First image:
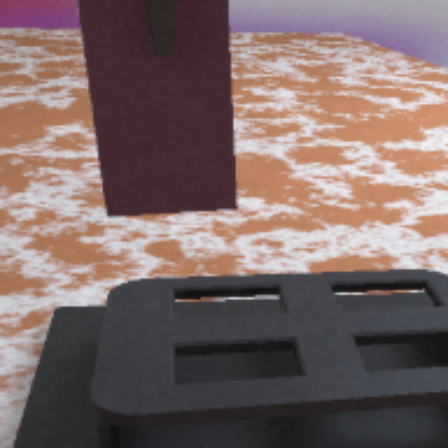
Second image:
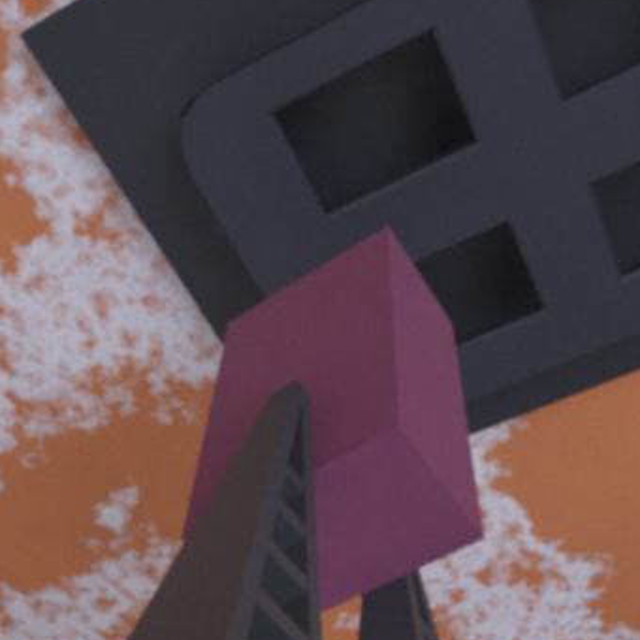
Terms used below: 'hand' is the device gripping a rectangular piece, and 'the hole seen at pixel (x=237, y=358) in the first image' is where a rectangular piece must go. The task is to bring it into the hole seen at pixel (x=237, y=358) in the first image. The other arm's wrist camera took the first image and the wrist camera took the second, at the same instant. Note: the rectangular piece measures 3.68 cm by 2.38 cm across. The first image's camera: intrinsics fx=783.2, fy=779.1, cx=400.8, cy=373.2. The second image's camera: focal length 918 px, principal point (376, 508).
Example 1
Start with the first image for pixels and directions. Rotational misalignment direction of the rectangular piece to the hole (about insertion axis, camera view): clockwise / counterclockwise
counterclockwise
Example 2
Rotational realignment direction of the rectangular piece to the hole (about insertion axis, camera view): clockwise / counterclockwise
clockwise
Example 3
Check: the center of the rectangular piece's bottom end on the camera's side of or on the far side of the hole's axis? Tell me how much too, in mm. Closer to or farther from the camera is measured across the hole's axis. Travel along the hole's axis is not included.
25.6 mm to the far side
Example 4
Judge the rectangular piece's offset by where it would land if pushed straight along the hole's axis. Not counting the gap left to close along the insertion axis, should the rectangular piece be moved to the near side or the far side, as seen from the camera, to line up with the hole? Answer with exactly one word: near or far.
near
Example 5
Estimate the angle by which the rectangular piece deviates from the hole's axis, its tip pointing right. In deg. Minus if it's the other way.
0.4
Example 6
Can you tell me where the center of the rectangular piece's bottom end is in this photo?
(169, 199)
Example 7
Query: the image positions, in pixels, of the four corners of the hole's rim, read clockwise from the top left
(173, 344), (293, 337), (303, 374), (173, 382)
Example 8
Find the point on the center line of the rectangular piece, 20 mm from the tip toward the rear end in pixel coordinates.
(163, 133)
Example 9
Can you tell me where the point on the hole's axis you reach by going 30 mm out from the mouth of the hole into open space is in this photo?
(233, 267)
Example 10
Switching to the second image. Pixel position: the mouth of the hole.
(454, 300)
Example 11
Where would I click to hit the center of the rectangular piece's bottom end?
(340, 323)
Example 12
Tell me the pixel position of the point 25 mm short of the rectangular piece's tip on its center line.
(338, 393)
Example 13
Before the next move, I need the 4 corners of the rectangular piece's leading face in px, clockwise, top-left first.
(228, 322), (388, 225), (451, 323), (299, 407)
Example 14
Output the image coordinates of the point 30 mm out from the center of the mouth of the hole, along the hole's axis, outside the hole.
(464, 362)
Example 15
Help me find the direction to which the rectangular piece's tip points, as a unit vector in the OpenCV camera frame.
[-0.01, -0.65, 0.76]
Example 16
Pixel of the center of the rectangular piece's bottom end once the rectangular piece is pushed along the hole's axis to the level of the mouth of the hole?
(345, 237)
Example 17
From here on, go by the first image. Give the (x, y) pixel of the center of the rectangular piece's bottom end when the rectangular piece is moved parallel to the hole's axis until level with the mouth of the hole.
(179, 325)
